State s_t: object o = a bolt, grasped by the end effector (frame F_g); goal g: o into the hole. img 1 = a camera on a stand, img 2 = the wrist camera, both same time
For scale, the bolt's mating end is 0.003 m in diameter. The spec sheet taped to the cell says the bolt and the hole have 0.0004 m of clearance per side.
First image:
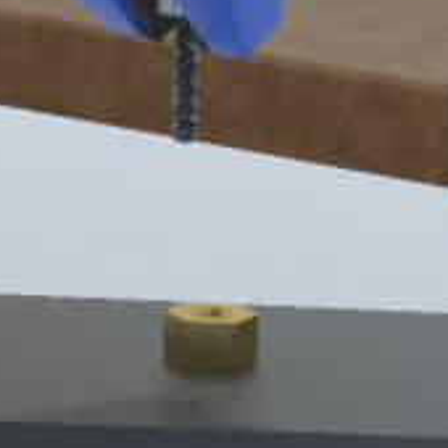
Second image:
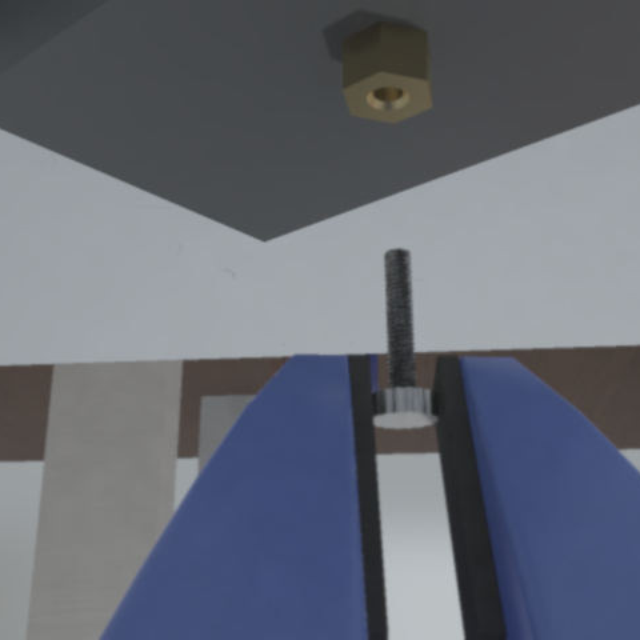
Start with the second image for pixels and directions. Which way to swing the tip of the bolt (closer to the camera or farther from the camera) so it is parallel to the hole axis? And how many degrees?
0 degrees
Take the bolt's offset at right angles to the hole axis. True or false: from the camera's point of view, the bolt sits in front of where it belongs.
True
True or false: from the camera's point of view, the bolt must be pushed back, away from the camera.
True
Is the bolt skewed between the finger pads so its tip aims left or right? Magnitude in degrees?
left, 1 degree
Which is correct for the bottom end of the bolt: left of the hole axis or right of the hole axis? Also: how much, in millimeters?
right, 0.8 mm
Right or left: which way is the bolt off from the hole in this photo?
It's off to the right.
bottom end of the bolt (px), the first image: x=184, y=141
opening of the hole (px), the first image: x=211, y=312
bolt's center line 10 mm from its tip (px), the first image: x=186, y=60
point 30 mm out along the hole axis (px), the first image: x=219, y=76
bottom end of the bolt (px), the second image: x=397, y=253
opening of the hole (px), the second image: x=388, y=98
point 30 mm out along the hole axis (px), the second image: x=391, y=335
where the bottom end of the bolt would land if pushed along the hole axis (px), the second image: x=394, y=73
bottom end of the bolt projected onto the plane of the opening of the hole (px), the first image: x=179, y=318
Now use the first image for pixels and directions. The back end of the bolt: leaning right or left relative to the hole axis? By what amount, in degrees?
left, 1 degree
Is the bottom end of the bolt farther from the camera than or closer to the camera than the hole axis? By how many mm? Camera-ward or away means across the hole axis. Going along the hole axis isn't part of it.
closer, 3.8 mm
